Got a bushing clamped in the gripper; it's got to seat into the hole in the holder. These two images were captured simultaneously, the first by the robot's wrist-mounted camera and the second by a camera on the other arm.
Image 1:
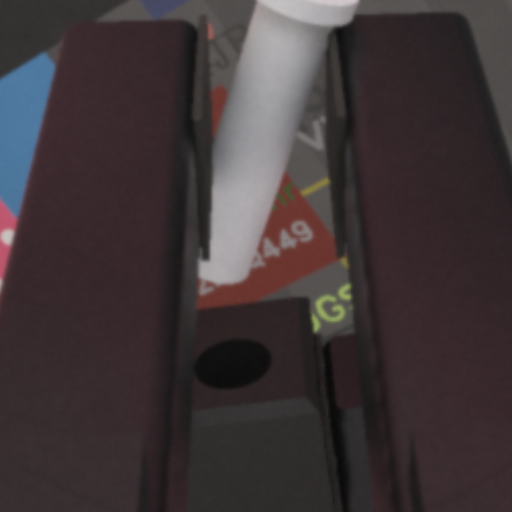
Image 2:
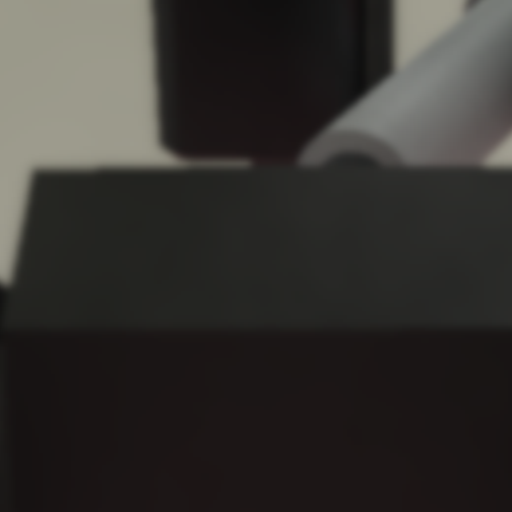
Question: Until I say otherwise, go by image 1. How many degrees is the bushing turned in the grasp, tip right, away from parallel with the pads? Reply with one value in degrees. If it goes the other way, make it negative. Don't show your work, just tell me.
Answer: -18

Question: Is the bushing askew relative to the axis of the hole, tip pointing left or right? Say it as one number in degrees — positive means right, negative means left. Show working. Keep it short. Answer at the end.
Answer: Tip at (213, 261)
20 mm back along its center line: (271, 88)
If it were straight, that would be at (180, 85)
The difference has a component of 88.6 px right
At about 10.67 px/mm, that's 88.6 / 10.67 = 8.3 mm
Its rear end leans asin(8.3 / 20) = 25° that way, so its tip points left
Answer: -25

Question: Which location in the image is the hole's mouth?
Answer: (232, 363)

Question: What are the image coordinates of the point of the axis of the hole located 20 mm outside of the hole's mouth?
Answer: (203, 204)

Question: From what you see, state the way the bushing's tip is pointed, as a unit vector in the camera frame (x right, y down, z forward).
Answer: [-0.29, 0.84, 0.46]

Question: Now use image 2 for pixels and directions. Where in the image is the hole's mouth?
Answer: (362, 302)

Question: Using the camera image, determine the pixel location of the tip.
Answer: (355, 193)

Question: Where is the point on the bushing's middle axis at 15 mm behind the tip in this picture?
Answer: (454, 104)

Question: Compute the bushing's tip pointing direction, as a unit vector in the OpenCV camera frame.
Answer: [-0.39, 0.46, -0.80]

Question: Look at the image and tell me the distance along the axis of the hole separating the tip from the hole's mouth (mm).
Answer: 13.2 mm

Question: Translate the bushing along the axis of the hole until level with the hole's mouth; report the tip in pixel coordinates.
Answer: (362, 300)

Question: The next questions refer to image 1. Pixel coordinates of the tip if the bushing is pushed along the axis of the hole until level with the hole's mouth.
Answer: (232, 364)

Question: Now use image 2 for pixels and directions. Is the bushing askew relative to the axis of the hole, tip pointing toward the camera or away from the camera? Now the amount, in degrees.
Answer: toward, 3°

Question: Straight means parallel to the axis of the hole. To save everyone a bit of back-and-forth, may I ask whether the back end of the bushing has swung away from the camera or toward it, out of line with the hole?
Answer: Away
